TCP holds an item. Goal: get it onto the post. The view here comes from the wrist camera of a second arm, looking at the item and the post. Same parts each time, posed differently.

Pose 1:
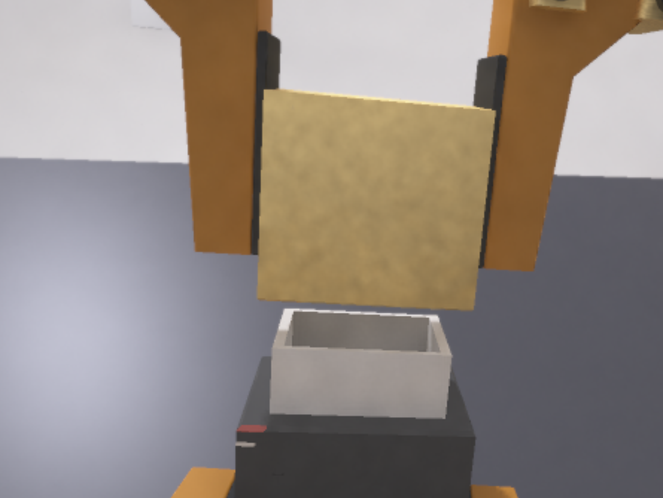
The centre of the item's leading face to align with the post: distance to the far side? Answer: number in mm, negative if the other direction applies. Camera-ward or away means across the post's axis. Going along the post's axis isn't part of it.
0.0

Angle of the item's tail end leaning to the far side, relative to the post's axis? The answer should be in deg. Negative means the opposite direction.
0.0

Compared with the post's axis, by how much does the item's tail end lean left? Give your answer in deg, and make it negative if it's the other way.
0.0
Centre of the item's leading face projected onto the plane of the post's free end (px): (362, 330)

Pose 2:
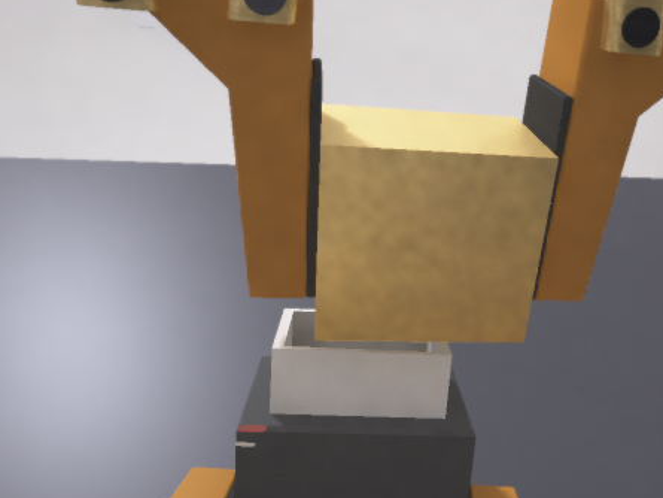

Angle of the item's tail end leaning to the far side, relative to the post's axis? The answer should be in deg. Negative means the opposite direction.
-11.2
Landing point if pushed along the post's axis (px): (410, 334)

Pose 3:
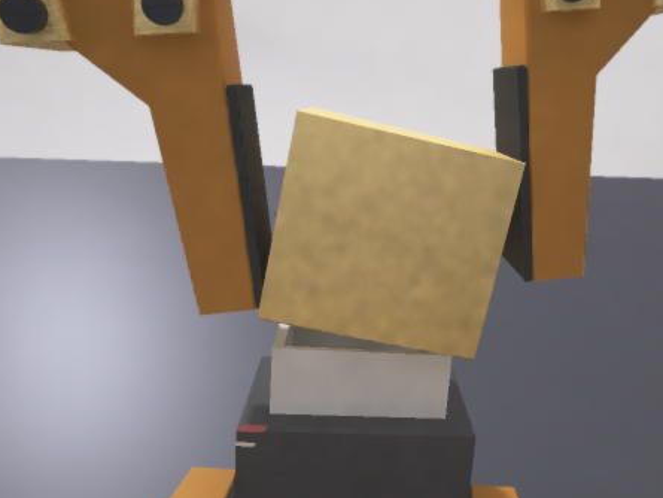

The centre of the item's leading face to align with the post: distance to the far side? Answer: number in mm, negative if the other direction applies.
+2.7

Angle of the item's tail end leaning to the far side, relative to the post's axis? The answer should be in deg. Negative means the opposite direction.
+0.9

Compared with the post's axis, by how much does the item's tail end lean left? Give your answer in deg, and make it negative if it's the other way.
-8.2
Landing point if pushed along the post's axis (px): (366, 337)

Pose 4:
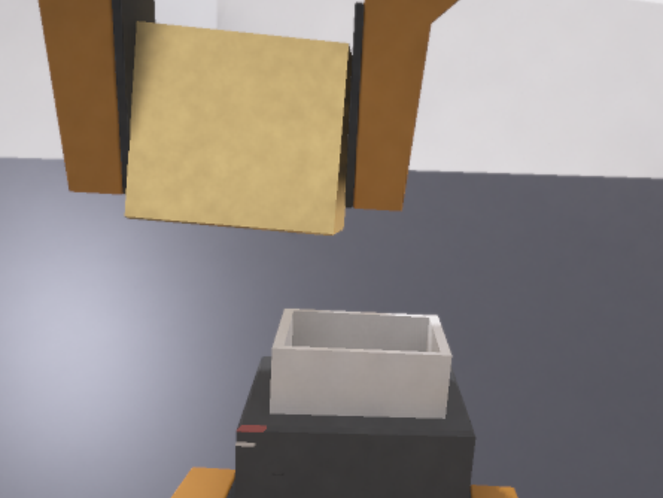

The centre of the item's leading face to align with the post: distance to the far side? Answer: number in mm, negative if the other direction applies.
-9.8

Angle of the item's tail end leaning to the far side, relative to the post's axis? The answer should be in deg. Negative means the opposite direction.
+9.7

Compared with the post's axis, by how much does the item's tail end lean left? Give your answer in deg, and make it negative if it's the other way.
-1.6
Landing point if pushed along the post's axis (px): (243, 305)

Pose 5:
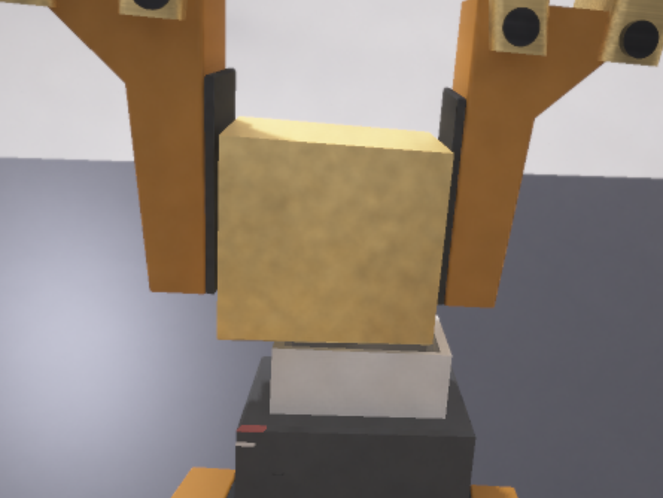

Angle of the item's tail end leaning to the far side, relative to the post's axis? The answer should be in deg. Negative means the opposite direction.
-3.4

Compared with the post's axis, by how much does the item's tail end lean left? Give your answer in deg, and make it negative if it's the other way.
-0.3
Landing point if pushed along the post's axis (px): (326, 327)

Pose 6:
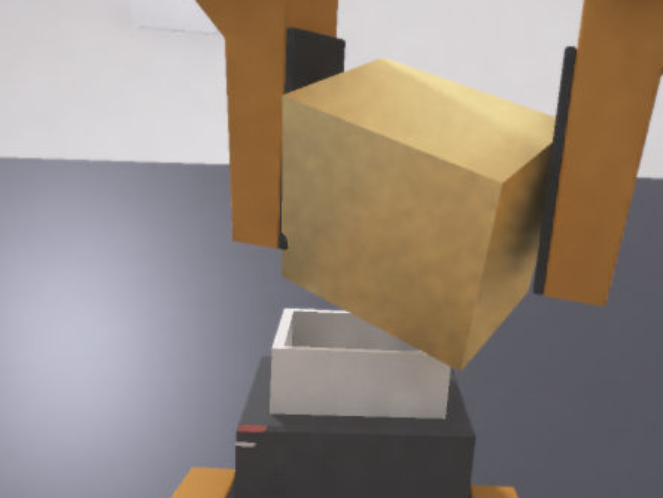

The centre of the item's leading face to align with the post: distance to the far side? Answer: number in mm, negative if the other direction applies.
+4.0

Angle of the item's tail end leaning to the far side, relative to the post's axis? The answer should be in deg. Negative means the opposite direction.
-21.4

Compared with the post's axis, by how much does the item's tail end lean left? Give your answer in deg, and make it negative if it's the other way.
-1.8
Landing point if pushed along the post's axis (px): (402, 343)

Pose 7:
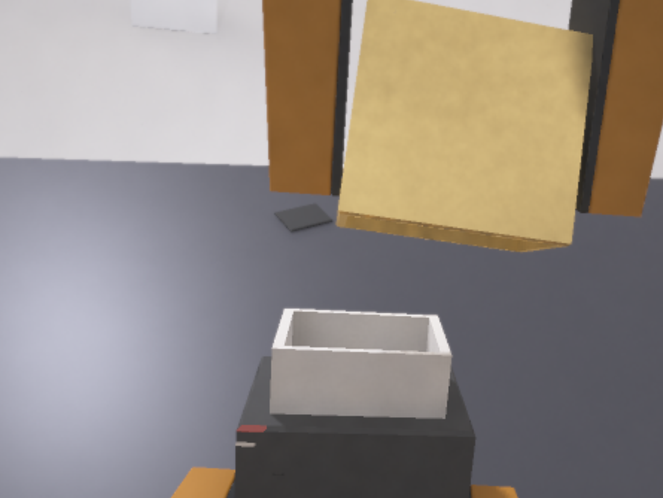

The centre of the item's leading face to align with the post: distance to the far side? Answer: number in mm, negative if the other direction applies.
+6.9

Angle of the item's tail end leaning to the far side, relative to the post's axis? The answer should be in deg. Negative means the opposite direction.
+17.1

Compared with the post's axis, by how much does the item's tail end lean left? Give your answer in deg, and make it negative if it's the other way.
-2.7
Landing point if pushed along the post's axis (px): (431, 353)

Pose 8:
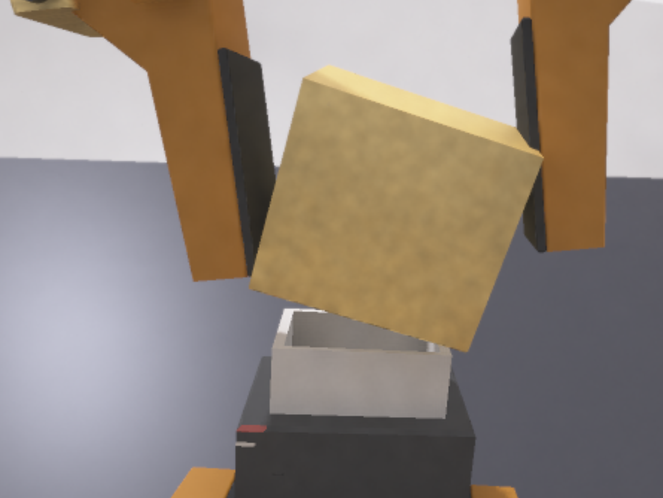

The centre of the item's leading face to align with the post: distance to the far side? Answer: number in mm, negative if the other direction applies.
+4.9

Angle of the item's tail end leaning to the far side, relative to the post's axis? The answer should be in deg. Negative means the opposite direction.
-6.9

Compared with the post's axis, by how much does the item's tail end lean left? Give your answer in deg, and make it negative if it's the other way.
-12.7
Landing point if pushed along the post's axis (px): (362, 342)
